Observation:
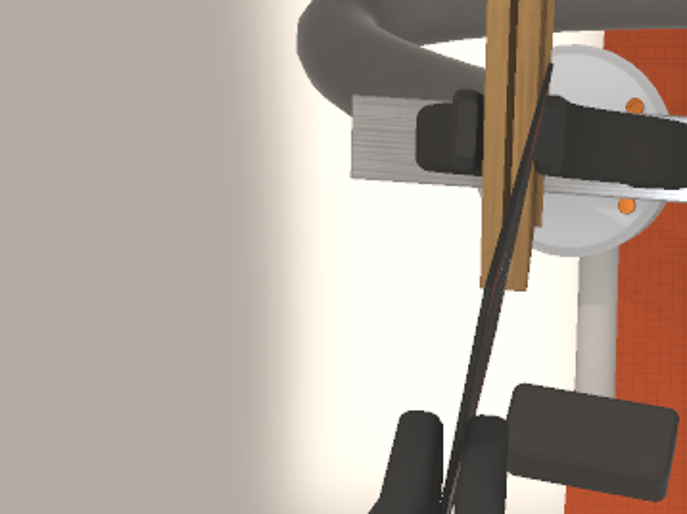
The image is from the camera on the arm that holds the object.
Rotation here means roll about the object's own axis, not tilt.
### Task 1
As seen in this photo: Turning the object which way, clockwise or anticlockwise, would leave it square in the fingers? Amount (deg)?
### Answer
9° anticlockwise
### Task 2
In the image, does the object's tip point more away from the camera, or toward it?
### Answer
away
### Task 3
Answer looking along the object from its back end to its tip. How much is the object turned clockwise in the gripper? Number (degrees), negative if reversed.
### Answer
9
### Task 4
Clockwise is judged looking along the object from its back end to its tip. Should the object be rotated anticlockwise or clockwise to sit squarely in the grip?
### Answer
anticlockwise
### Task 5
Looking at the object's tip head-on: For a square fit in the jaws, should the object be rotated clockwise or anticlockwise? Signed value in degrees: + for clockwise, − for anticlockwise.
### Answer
9
